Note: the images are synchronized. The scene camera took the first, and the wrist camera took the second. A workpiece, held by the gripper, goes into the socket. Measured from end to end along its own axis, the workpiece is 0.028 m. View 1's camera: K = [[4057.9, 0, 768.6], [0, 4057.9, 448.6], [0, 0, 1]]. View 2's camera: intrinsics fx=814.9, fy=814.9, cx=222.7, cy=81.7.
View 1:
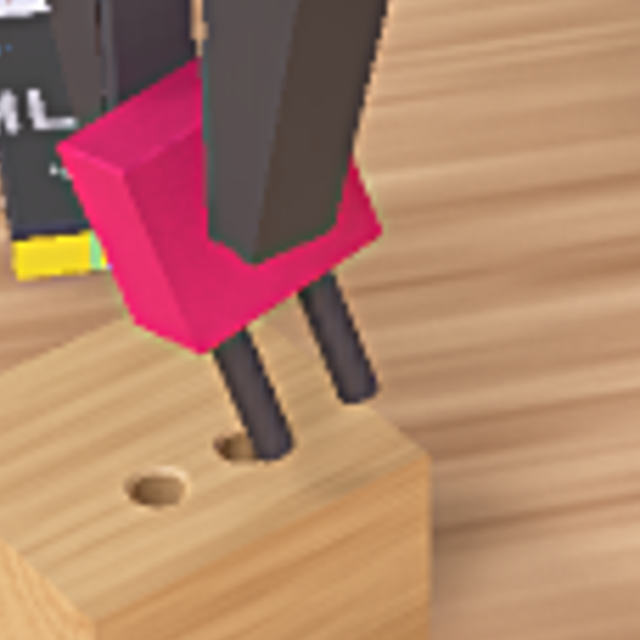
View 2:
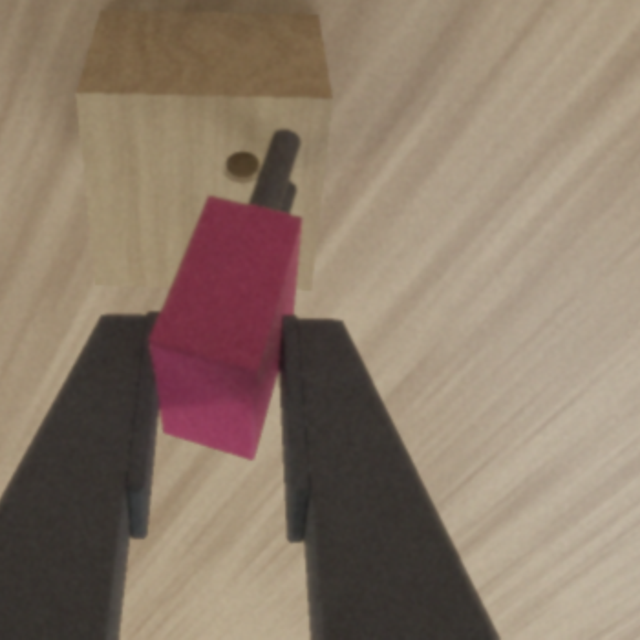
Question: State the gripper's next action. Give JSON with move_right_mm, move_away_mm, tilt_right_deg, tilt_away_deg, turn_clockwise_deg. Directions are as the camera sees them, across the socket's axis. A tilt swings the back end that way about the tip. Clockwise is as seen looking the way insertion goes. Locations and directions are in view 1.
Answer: {"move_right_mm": -8.7, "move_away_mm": -0.4, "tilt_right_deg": 17, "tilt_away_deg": -8, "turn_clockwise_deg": 0}

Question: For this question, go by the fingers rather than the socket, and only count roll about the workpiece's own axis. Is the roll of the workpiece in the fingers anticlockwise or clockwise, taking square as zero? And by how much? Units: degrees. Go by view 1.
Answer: 1° anticlockwise

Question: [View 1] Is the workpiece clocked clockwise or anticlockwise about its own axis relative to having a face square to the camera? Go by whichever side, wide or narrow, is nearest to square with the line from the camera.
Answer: Anticlockwise
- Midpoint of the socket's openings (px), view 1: (202, 464)
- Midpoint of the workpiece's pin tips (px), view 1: (317, 420)
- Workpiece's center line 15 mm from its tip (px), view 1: (249, 254)
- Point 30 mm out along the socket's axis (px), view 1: (183, 134)
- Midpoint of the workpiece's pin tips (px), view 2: (285, 163)
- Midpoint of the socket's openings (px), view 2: (241, 193)
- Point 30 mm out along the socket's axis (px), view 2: (242, 422)
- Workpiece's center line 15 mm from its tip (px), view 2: (247, 276)
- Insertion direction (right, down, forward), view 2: [0.02, -0.55, 0.83]
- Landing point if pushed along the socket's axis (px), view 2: (283, 144)
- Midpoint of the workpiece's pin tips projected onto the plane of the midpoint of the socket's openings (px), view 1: (319, 455)
